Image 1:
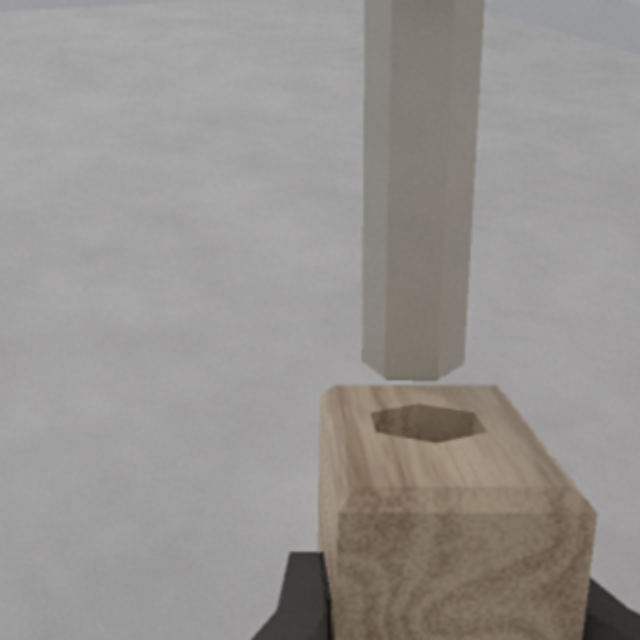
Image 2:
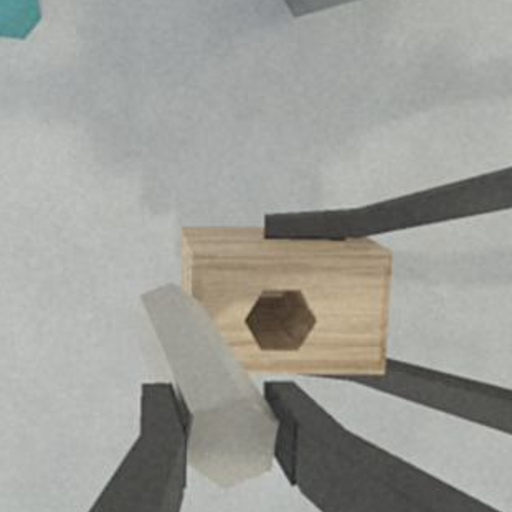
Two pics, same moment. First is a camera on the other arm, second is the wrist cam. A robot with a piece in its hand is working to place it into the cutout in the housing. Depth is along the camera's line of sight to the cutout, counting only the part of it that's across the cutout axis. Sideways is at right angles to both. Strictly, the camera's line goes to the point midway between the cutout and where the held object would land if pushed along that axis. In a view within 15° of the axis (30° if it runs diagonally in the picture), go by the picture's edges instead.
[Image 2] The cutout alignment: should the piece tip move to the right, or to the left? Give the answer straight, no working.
Right

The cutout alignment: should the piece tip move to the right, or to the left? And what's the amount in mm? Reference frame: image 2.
Right, 24.9 mm

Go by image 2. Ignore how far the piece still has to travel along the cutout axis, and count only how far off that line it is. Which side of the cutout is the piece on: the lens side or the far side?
the lens side

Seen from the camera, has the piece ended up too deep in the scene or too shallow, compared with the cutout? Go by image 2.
Too shallow

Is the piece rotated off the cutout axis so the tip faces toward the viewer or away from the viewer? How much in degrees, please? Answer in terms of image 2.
Toward, 4°

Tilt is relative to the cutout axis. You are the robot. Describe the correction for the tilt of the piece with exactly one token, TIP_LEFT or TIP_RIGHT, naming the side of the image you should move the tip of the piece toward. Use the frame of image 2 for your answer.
TIP_RIGHT

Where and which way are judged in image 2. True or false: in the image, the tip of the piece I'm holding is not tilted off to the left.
False

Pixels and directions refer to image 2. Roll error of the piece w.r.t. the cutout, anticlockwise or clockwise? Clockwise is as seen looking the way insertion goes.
Anticlockwise

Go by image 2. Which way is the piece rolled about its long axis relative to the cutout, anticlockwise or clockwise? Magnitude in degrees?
Anticlockwise, 21°

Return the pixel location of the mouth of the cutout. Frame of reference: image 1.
(426, 422)

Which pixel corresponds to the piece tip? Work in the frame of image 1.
(412, 365)

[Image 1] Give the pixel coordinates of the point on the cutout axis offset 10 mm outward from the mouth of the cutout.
(430, 354)

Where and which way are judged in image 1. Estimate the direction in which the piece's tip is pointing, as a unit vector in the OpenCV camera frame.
[0.03, 0.90, 0.44]

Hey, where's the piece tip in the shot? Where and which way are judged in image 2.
(166, 315)

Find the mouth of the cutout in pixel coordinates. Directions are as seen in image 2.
(280, 320)

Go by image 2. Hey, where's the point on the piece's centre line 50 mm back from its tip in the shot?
(205, 391)

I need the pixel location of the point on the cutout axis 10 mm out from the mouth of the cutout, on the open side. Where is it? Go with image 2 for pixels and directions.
(288, 332)

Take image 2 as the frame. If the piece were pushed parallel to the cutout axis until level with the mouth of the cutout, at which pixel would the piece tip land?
(166, 314)

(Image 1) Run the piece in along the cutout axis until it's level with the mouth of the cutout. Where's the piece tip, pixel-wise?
(412, 370)

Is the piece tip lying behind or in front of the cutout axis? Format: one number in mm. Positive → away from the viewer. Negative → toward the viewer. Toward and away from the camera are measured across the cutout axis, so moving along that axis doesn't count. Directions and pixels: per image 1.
27.7

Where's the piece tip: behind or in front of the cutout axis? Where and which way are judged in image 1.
Behind

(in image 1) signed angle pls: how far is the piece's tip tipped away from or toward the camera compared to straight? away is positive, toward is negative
+6°

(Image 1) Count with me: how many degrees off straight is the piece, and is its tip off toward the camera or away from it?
6 degrees, away from the camera.
